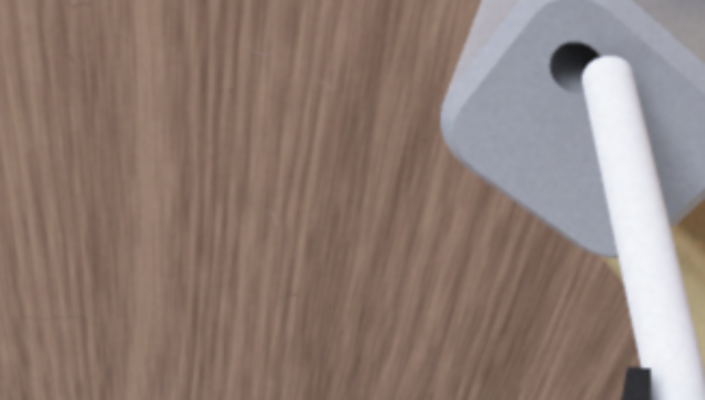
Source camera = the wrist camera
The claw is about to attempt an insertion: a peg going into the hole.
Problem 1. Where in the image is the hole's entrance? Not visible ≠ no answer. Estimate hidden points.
(576, 68)
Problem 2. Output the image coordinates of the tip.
(606, 73)
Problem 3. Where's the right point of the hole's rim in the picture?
(603, 74)
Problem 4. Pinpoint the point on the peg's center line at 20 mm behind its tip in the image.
(637, 209)
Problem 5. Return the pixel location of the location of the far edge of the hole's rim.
(572, 93)
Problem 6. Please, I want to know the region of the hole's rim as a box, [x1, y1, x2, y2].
[549, 41, 604, 93]
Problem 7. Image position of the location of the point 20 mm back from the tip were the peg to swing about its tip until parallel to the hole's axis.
(589, 174)
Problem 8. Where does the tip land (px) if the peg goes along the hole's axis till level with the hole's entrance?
(607, 69)
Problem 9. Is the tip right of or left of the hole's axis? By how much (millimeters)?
3.3 mm right
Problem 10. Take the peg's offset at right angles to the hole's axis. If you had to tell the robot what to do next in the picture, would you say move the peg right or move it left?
I'd say move it left.
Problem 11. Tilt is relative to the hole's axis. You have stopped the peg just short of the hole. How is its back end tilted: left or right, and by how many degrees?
Right, 16°
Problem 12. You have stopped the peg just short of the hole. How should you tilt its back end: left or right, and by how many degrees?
Left, 16°
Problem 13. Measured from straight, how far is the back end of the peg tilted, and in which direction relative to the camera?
11°, away from the camera
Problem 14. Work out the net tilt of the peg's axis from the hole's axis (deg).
19
